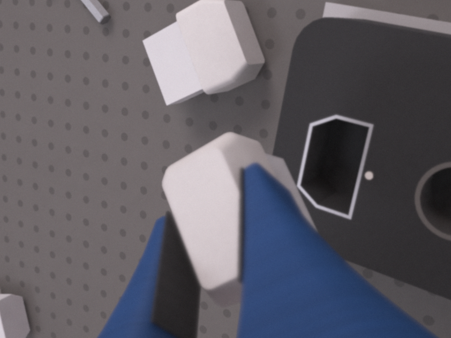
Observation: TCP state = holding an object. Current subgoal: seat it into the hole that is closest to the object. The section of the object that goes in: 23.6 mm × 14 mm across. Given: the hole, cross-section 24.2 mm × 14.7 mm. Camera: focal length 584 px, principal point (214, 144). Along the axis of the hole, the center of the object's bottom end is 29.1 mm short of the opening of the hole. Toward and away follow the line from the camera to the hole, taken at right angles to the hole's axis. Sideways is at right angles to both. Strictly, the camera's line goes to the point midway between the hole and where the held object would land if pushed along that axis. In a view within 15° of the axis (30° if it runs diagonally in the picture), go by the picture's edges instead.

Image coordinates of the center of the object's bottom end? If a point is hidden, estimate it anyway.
(278, 219)
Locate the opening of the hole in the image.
(332, 164)
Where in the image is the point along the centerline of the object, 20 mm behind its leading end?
(243, 218)
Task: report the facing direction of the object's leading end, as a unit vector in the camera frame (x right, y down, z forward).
[0.44, 0.12, 0.89]
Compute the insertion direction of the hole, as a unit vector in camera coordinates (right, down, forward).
[0.51, -0.16, 0.85]
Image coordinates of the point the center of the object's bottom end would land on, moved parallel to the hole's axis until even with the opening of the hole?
(323, 190)
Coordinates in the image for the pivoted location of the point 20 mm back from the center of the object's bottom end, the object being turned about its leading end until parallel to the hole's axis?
(236, 247)
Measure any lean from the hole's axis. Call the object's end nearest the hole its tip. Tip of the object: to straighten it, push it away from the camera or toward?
Toward
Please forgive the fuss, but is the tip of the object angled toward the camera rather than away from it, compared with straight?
No
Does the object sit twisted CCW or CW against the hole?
It sits twisted 44° CCW.
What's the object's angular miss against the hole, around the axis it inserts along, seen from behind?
44 degrees counterclockwise
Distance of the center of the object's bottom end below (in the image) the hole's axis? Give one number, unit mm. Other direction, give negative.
5
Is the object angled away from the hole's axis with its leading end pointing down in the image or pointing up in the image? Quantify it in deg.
12° down
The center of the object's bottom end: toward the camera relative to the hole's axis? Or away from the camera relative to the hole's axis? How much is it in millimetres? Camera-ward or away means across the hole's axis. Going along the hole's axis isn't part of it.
6 mm away
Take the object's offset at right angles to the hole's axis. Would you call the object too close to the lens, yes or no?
No
